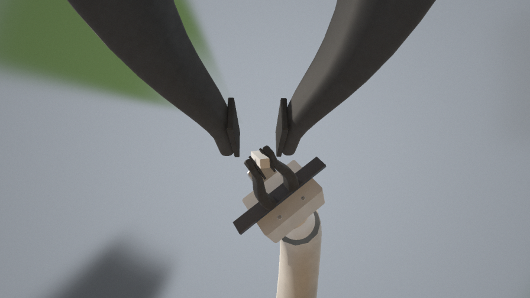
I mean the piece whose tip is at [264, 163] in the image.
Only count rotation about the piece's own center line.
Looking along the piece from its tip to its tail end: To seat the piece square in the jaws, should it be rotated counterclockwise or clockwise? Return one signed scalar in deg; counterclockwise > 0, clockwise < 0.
+31
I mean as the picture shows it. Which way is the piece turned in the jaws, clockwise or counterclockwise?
clockwise
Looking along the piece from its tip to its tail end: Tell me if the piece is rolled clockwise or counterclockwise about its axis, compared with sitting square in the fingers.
clockwise
